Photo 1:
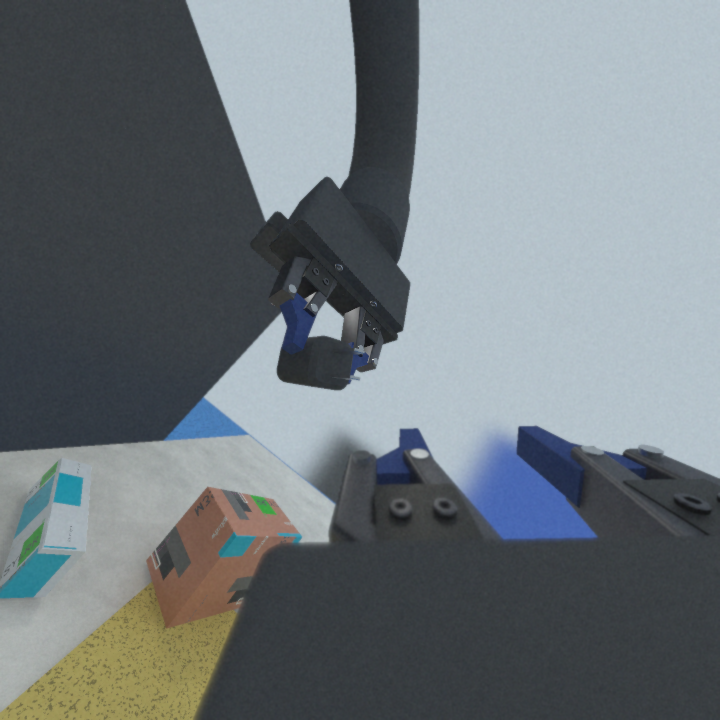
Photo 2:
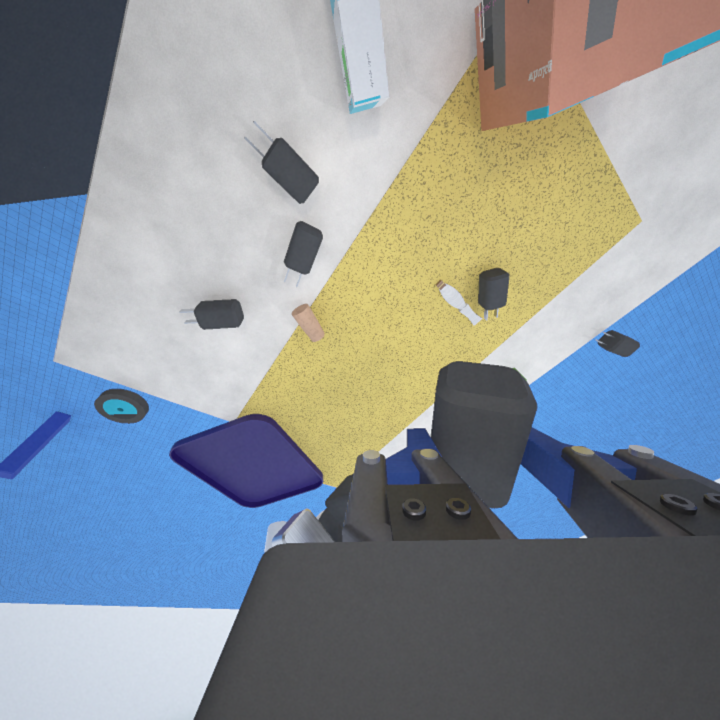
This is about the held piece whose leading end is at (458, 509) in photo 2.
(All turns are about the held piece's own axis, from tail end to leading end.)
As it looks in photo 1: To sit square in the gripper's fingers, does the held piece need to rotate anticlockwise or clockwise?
Clockwise

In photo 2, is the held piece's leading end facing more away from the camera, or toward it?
Away
